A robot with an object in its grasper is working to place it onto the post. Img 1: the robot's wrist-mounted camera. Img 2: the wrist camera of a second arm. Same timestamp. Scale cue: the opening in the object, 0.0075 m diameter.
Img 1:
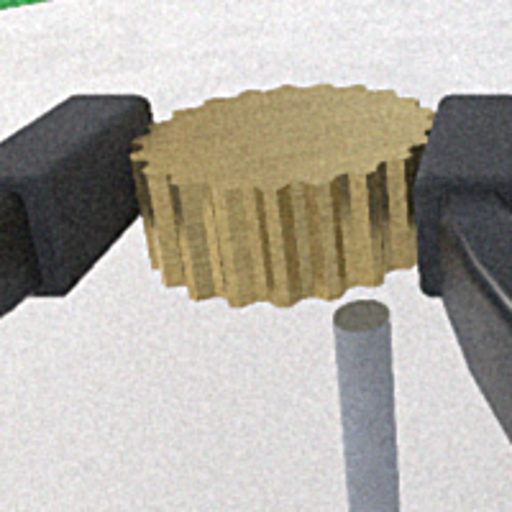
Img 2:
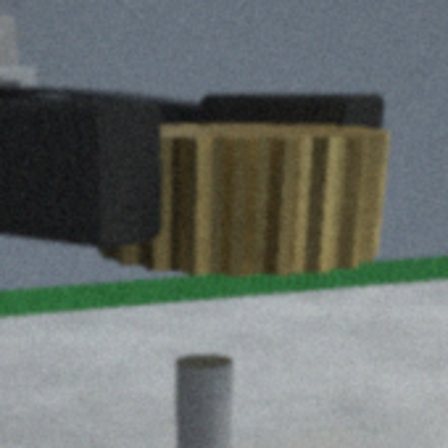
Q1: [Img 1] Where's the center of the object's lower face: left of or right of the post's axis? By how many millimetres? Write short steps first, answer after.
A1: Leading end at [301, 231], post at [361, 315]
Gap along the axis ≈ 11.9 mm
Pushed straight on, it lands at [309, 315]
Its miss has a component of 51.6 px left
Scale that way ≈ 8.2 px/mm
Offset = 51.6 / 8.2 = 6.3 mm
Answer: Left, 6.3 mm
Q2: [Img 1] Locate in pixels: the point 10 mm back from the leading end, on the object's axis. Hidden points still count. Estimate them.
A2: [293, 154]
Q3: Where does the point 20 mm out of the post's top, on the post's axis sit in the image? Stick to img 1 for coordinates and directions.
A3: [351, 170]
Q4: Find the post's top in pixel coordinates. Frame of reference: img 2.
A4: [203, 361]
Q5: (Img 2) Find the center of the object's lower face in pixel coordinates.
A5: [236, 251]
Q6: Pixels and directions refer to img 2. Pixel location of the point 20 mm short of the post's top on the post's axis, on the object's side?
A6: [203, 184]
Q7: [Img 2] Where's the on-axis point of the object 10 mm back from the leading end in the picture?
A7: [239, 161]
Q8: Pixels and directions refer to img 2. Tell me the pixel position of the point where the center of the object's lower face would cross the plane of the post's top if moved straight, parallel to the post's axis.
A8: [235, 350]
